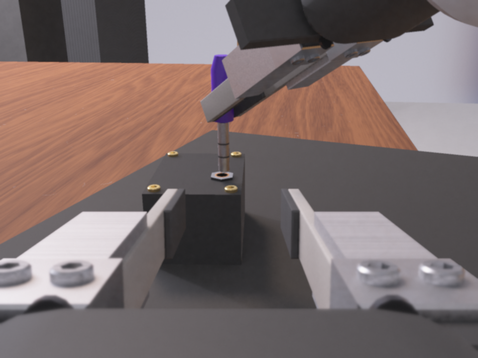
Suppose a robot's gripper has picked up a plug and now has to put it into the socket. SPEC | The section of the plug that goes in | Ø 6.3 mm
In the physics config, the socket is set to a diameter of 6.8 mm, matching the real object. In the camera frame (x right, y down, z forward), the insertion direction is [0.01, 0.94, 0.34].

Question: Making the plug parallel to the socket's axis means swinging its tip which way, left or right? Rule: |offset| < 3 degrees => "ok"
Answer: ok
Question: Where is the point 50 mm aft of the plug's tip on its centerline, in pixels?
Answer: (222, 83)
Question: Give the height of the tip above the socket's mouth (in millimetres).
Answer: 3.6 mm
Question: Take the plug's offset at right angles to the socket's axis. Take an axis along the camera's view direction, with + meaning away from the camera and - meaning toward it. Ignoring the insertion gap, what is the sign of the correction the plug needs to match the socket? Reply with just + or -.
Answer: +
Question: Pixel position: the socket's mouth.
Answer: (222, 175)
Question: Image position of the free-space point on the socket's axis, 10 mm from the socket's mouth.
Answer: (221, 158)
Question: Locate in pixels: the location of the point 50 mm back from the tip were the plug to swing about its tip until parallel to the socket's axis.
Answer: (222, 82)
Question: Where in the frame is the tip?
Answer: (224, 171)
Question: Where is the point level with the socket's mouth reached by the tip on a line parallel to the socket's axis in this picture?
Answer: (224, 177)
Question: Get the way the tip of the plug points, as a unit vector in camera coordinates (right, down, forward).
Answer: [0.01, 0.93, 0.37]
